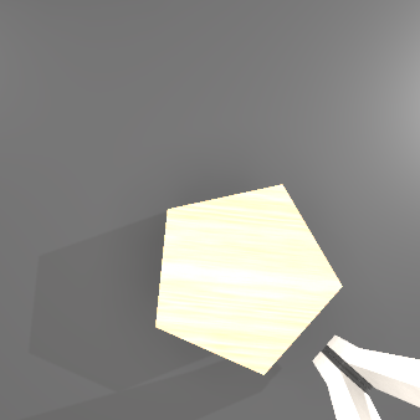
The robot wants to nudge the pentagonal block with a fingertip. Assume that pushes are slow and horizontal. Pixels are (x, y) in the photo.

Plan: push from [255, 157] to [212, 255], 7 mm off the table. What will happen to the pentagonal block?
It slides, and turns counterclockwise by about 20° (seen from above).

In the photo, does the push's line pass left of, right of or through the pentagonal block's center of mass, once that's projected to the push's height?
Left of it
